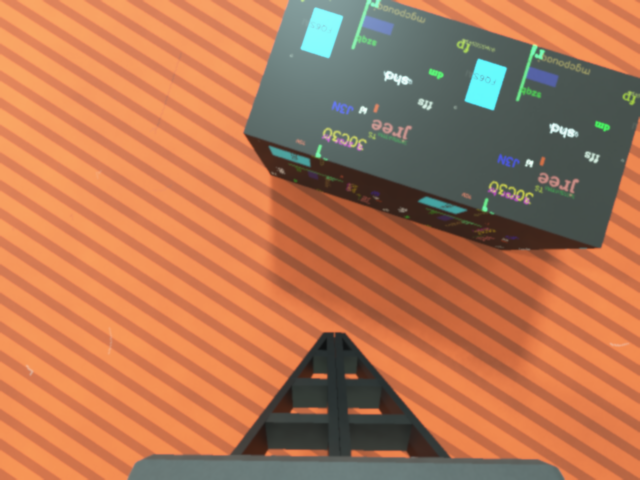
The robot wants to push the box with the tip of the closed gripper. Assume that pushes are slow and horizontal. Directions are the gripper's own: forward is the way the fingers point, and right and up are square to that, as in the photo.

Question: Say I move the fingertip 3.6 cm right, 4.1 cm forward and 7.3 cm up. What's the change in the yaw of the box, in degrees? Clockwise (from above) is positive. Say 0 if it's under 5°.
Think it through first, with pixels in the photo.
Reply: The push goes from [333, 339] to [414, 156].
In the photo, it goes mostly up.
The center of mass is at [420, 138]. Projected to the push's height, it's at [424, 133].
The push's line passes through the center of mass.
Pushing up, through the center of mass, slides it with almost no turn.
Answer: 0

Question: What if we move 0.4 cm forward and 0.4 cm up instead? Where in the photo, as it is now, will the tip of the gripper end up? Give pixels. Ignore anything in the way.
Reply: [333, 326]

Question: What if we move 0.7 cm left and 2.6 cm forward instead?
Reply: [319, 303]

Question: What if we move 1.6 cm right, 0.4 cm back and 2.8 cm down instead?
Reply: [366, 390]

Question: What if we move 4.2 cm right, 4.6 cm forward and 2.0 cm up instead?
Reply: [407, 251]

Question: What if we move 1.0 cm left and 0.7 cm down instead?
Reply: [311, 350]

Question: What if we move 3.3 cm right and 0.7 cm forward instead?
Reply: [403, 330]

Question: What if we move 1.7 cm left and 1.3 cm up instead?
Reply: [295, 316]
